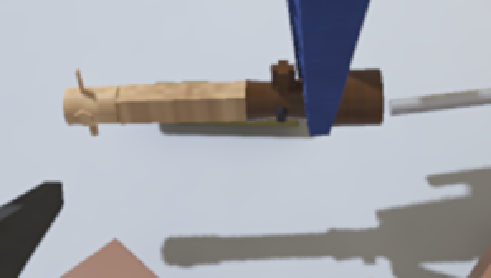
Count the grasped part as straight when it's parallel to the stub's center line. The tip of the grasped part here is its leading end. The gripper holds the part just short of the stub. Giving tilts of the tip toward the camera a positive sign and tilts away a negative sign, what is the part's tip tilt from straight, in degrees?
+5°
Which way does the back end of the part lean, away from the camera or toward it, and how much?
Away from the camera, 5 degrees.
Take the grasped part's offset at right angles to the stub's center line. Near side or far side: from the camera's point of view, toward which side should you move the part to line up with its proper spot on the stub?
Far side
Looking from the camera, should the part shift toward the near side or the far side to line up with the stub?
Far side
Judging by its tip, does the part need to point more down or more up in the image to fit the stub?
up
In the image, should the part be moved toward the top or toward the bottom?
Bottom
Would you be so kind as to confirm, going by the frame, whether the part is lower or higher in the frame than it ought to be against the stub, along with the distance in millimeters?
Higher, 3 mm
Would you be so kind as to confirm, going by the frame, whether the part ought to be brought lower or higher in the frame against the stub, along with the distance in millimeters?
Lower, 3 mm
